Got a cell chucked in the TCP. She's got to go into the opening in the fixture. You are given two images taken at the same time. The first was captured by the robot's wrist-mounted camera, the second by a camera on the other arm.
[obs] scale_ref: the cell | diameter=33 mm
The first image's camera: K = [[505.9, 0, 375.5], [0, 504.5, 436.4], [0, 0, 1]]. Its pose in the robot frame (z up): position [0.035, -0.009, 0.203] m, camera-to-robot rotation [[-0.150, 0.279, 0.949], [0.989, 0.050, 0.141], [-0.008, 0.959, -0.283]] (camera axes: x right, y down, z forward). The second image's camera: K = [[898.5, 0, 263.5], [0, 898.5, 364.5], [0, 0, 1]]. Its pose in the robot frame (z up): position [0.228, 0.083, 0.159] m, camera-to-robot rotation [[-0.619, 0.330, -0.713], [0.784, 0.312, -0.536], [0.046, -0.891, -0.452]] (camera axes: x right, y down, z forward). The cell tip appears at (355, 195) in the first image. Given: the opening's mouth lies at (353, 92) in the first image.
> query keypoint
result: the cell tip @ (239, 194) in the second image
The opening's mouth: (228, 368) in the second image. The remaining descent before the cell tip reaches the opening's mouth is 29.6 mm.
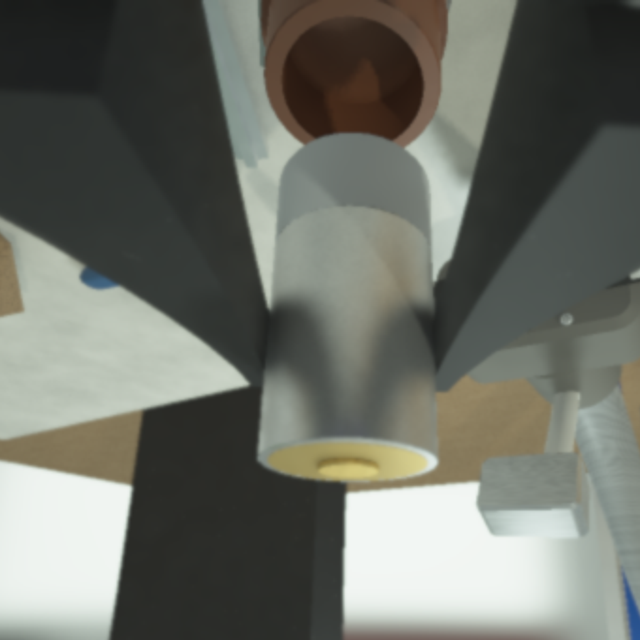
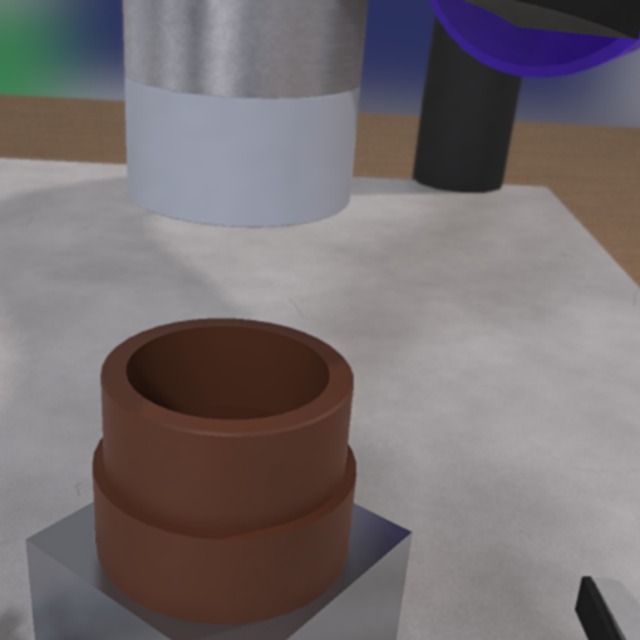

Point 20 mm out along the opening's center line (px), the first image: (351, 160)
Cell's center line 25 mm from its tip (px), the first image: (352, 295)
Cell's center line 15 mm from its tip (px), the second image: (242, 90)
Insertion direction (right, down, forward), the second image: [-0.05, 0.89, 0.45]
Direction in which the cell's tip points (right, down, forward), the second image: [-0.05, 0.89, 0.45]
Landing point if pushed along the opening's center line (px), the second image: (233, 370)
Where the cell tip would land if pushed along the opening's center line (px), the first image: (357, 93)
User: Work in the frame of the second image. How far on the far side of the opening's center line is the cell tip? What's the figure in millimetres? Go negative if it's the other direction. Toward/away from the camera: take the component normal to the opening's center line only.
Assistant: -0.7
